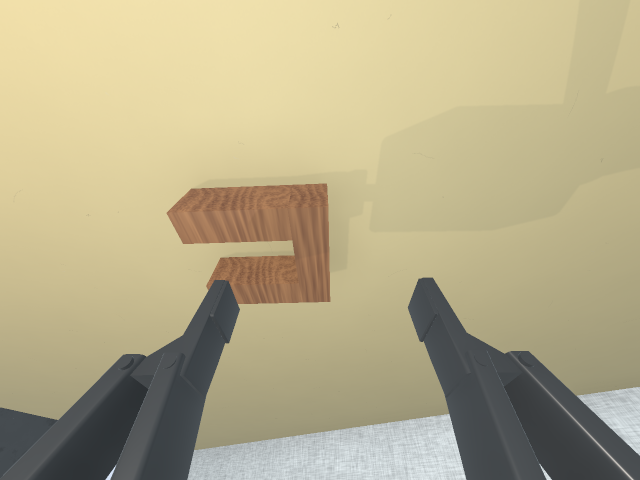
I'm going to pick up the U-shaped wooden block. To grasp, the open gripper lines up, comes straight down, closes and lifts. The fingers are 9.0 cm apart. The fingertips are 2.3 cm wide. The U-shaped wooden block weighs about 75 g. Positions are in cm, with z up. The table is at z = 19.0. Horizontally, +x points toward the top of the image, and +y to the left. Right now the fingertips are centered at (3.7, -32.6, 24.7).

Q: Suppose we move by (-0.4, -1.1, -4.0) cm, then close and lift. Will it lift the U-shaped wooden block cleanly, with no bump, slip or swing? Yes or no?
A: Yes
